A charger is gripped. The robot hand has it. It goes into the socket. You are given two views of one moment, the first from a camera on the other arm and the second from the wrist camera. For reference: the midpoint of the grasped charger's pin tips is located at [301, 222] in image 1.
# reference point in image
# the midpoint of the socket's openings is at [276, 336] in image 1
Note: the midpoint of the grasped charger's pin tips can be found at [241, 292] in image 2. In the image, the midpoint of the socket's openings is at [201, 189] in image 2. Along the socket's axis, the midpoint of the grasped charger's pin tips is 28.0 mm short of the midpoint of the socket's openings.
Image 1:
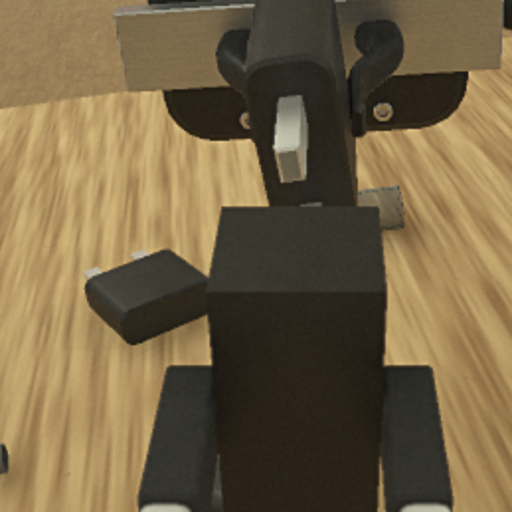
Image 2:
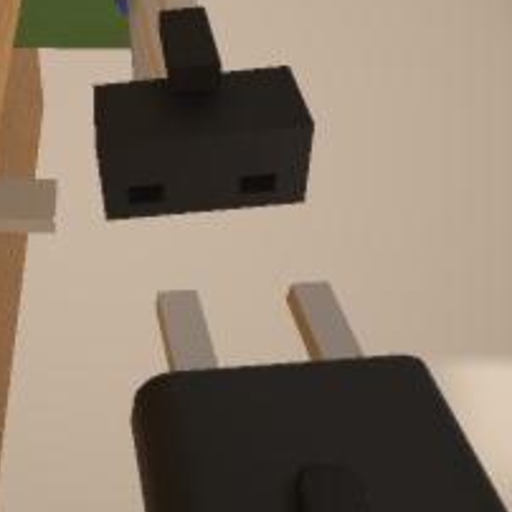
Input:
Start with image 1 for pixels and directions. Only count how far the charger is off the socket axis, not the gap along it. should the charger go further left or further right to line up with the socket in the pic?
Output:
further left
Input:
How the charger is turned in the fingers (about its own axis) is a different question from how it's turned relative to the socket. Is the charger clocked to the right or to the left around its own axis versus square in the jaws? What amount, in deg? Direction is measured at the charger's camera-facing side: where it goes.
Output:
Left, 5°
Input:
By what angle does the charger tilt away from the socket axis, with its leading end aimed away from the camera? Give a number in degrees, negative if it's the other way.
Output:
5
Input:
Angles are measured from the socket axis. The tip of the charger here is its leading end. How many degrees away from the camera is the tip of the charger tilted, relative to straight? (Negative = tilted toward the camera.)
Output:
5°
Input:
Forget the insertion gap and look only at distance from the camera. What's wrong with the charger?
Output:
Too close to the camera.
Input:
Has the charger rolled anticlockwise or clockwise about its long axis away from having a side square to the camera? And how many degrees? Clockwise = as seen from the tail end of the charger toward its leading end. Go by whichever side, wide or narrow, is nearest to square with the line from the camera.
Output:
Clockwise, 12°
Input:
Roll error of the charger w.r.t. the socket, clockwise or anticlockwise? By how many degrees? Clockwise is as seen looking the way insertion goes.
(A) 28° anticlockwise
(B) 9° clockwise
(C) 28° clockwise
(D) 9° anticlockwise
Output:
B
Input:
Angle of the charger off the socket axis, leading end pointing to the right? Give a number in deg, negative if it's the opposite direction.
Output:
0
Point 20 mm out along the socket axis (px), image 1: [281, 261]
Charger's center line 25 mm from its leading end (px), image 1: [304, 146]
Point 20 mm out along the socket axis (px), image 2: [217, 267]
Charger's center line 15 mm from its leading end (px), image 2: [269, 373]
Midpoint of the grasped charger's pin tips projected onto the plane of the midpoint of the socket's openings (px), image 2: [214, 176]
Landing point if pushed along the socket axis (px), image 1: [297, 321]
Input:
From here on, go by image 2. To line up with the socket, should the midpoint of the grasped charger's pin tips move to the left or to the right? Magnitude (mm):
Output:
Left, 3.0 mm
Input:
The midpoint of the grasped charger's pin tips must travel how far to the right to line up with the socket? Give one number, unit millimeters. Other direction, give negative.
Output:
-3.0
